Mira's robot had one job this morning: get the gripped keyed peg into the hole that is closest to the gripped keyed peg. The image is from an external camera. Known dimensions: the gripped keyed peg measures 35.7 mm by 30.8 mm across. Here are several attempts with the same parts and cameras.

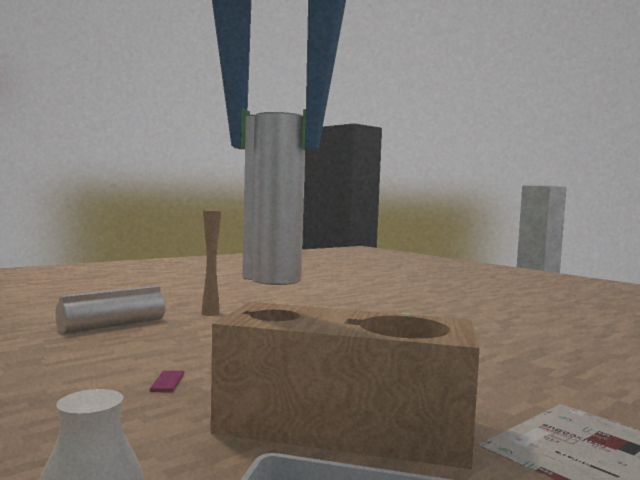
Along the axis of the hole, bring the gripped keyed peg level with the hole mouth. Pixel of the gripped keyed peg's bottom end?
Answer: (275, 315)
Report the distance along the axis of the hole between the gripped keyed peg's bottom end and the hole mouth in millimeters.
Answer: 21.4 mm

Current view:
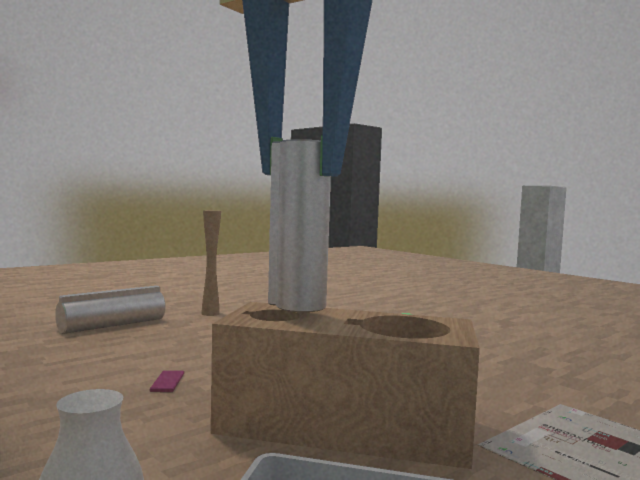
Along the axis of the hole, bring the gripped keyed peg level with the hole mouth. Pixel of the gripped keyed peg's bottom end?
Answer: (300, 317)
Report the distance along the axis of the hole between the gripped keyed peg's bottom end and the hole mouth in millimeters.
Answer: 6.2 mm

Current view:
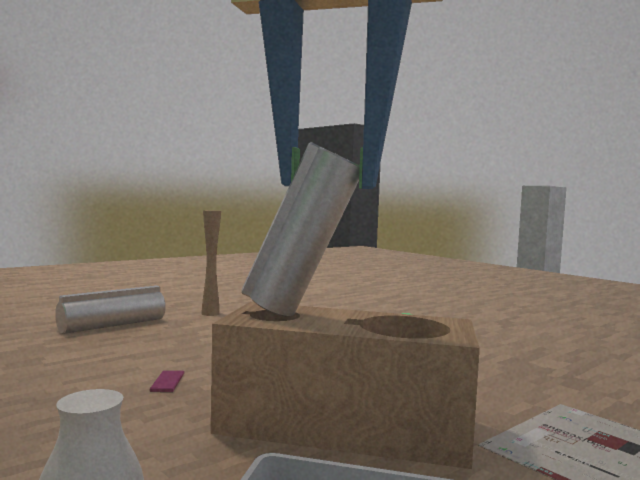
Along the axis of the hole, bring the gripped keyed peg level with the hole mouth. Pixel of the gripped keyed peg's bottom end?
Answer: (271, 314)
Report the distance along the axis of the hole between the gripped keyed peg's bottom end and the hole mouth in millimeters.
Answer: 6.4 mm

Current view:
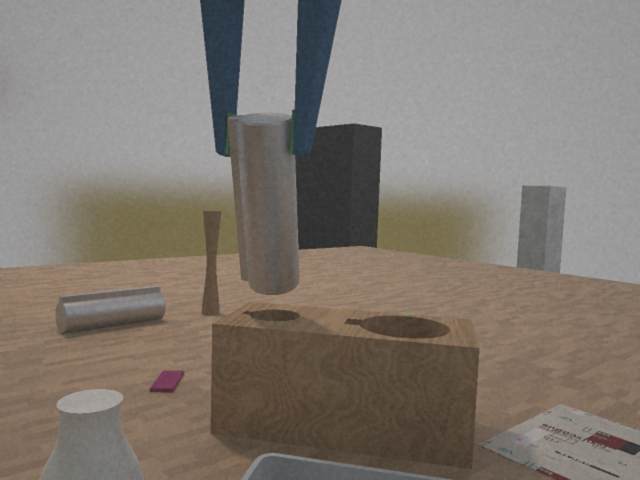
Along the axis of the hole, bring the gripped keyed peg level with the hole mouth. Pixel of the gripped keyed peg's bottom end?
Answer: (273, 316)
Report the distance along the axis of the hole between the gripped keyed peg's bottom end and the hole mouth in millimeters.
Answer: 20.5 mm

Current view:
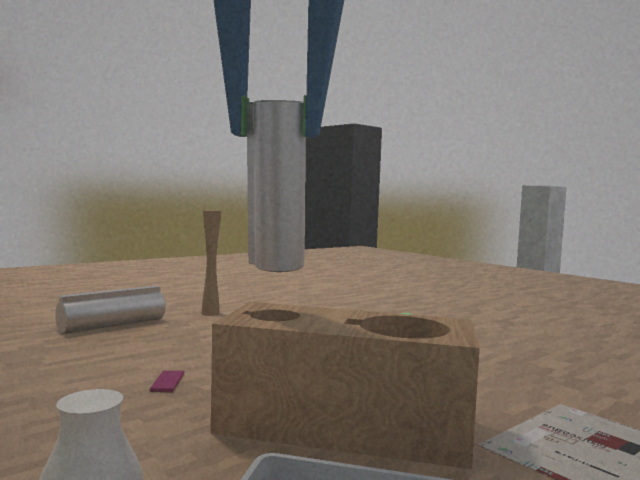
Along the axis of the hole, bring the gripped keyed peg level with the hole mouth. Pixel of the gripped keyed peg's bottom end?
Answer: (278, 312)
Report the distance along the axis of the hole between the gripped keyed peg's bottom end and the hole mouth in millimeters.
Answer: 29.4 mm

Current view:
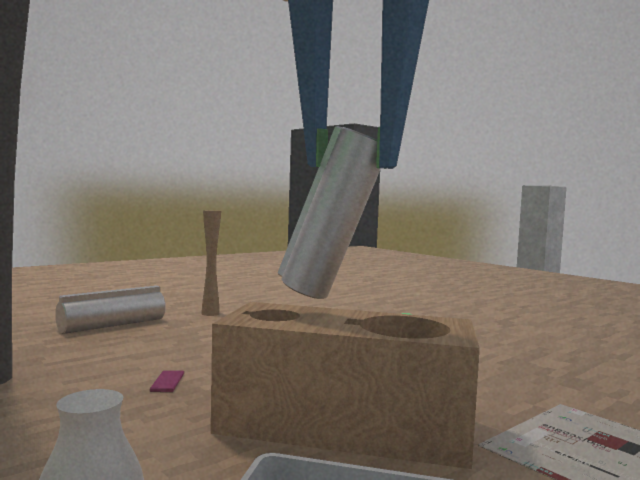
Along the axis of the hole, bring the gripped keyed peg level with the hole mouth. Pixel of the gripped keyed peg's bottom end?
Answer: (303, 314)
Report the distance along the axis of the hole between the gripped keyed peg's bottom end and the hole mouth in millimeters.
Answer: 16.6 mm

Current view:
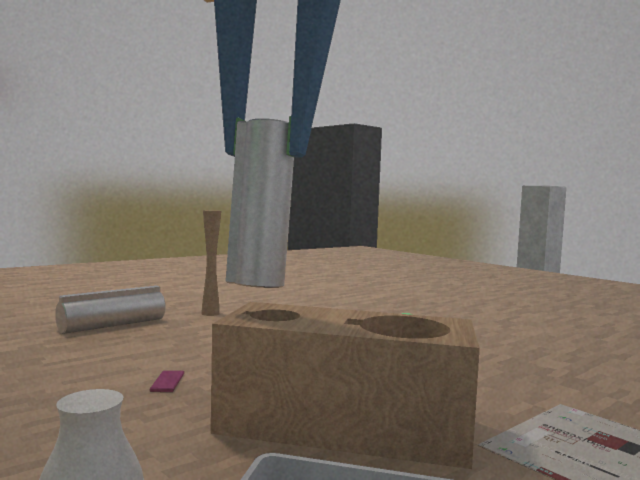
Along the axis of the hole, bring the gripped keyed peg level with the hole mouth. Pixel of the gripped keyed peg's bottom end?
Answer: (258, 313)
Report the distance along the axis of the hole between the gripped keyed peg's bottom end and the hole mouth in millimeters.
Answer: 18.0 mm

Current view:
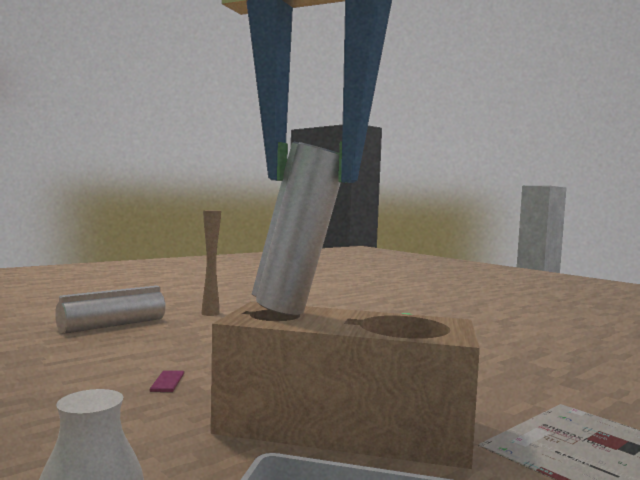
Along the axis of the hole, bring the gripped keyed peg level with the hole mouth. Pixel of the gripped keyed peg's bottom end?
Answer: (279, 314)
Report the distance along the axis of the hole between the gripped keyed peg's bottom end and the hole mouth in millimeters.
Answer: 5.2 mm
